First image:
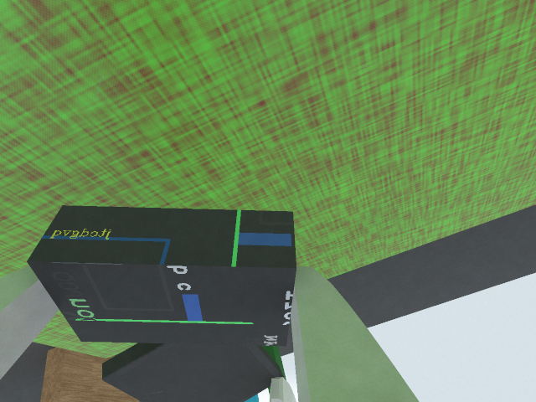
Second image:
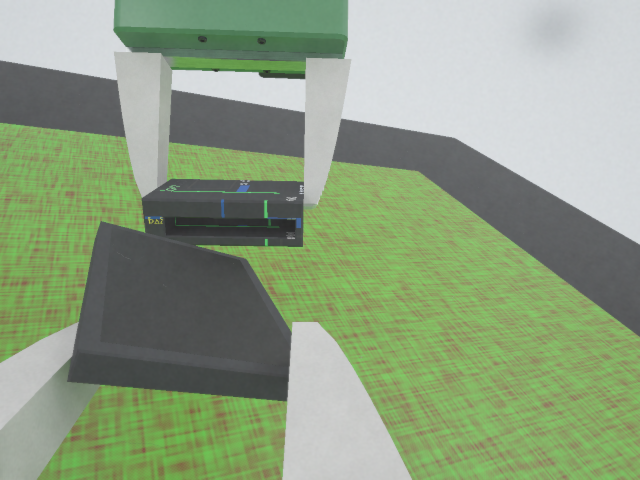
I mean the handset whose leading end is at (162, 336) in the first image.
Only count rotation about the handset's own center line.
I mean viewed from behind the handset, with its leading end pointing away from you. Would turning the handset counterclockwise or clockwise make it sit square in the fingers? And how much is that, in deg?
counterclockwise, 23°
